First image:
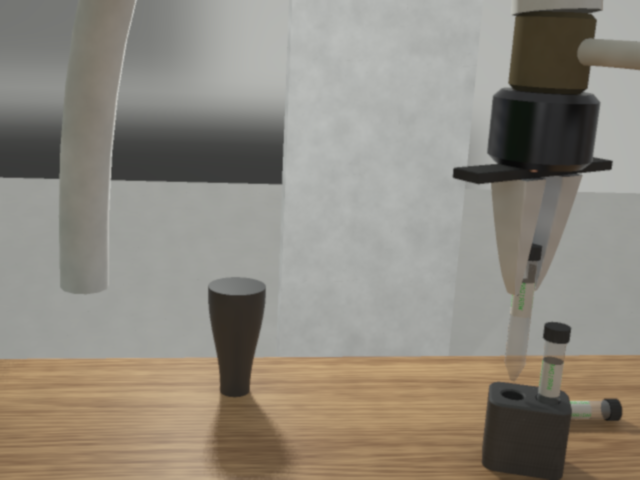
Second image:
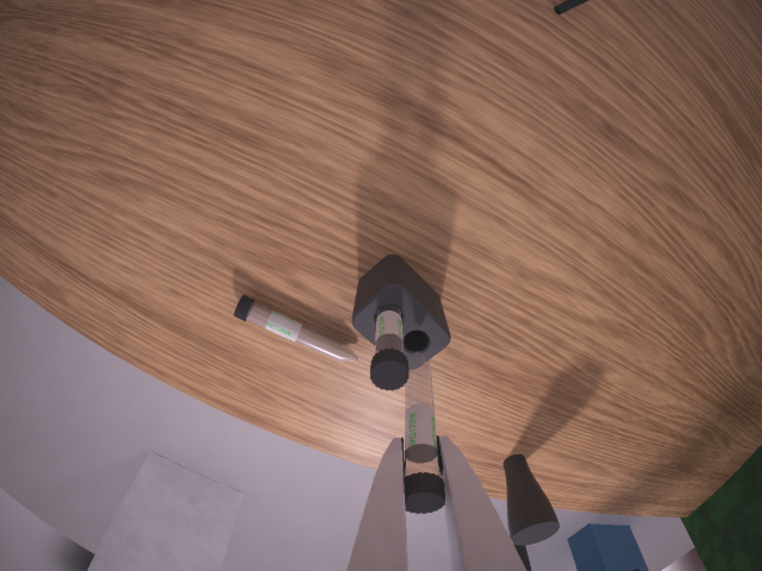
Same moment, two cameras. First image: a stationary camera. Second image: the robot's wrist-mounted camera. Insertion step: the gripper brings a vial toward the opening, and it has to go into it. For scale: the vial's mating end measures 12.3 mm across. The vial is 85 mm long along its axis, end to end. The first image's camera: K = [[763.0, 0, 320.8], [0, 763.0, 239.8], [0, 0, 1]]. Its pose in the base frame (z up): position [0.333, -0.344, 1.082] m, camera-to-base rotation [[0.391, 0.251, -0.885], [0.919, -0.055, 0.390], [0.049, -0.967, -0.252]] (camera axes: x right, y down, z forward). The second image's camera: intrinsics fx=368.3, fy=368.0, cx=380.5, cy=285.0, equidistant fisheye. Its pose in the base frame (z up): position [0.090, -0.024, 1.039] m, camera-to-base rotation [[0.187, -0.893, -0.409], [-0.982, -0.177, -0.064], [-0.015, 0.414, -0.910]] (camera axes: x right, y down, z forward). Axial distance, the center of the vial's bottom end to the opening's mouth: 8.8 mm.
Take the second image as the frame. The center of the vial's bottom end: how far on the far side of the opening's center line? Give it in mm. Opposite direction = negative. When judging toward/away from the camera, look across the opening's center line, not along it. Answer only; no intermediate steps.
+1
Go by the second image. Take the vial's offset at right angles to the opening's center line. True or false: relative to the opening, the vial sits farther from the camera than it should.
True
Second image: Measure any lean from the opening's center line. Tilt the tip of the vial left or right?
Left
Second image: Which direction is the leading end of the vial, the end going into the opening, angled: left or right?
right
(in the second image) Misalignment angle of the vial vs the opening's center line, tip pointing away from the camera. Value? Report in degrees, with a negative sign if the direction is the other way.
-2
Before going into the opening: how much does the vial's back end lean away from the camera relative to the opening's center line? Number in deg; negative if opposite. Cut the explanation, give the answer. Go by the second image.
+2
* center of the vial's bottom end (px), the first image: (512, 380)
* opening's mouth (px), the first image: (513, 394)
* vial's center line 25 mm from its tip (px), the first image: (517, 341)
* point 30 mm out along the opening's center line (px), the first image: (518, 348)
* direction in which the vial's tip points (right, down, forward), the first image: [-0.06, 0.98, 0.20]
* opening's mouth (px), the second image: (416, 342)
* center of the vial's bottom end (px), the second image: (417, 354)
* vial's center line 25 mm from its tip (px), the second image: (418, 387)
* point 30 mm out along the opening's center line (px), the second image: (420, 378)
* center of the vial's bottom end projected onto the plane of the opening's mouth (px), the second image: (416, 344)
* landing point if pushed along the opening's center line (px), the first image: (511, 393)
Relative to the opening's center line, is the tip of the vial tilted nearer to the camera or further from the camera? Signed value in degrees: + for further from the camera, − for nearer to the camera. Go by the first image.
-3
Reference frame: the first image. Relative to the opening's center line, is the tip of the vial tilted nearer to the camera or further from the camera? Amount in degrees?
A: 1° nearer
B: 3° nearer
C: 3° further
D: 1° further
B
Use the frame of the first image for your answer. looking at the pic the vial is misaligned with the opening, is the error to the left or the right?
to the left
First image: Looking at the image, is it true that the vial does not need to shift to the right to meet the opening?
No
